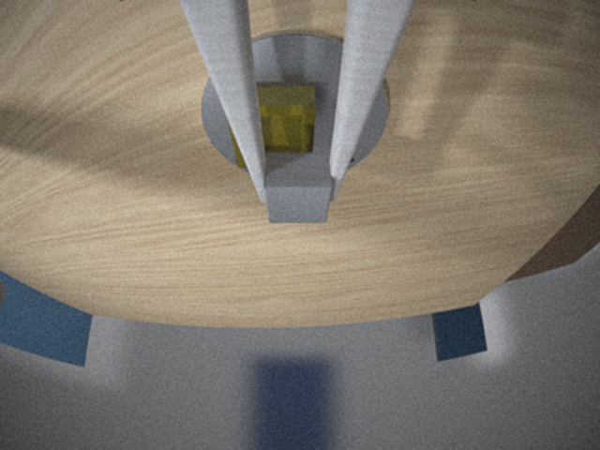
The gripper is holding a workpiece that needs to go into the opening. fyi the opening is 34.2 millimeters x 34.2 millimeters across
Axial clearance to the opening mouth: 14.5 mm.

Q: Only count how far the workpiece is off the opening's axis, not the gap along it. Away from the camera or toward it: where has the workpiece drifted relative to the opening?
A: Away from it
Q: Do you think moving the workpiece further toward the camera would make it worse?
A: No
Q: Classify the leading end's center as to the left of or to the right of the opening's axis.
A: right
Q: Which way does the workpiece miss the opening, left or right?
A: right
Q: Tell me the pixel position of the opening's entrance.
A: (272, 139)
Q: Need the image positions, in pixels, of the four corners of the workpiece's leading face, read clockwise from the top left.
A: (268, 152), (327, 152), (322, 188), (272, 188)
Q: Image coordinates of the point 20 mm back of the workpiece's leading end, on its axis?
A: (297, 200)
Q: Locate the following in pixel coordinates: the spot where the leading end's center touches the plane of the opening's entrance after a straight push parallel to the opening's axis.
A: (297, 153)
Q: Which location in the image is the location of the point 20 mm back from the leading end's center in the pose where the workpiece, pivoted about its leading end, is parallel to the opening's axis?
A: (297, 200)
